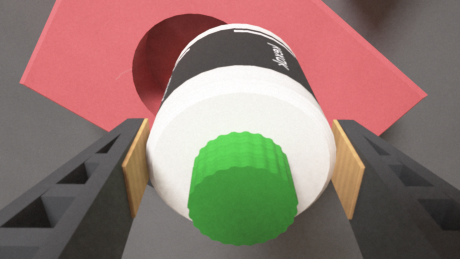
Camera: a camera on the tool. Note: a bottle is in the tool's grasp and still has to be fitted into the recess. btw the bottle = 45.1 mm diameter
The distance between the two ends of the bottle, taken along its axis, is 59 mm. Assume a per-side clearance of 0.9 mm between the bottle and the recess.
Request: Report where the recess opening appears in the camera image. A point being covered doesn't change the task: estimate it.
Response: (195, 78)
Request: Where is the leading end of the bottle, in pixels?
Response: (236, 87)
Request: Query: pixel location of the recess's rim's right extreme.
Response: (257, 85)
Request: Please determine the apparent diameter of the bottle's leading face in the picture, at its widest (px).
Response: 117 px
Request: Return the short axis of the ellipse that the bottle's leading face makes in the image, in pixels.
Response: 107 px
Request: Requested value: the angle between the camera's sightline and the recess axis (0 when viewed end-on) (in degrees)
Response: 24 degrees
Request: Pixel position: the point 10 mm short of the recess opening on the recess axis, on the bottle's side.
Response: (192, 89)
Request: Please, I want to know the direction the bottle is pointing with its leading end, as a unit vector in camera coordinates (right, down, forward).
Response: [0.00, -0.53, 0.85]
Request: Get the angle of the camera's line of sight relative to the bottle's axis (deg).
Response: 25 degrees
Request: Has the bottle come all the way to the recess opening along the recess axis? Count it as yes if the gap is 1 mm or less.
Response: no
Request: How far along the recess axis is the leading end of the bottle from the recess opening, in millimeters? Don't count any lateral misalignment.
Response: 8 mm
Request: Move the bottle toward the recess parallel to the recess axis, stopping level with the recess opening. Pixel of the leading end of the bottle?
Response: (236, 78)
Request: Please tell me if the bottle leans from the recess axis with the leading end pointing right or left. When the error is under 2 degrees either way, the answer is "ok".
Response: ok
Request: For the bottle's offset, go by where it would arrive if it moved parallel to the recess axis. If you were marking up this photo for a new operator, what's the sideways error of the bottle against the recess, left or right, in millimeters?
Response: Right, 15 mm
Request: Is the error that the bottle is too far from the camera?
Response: No
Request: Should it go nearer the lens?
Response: No
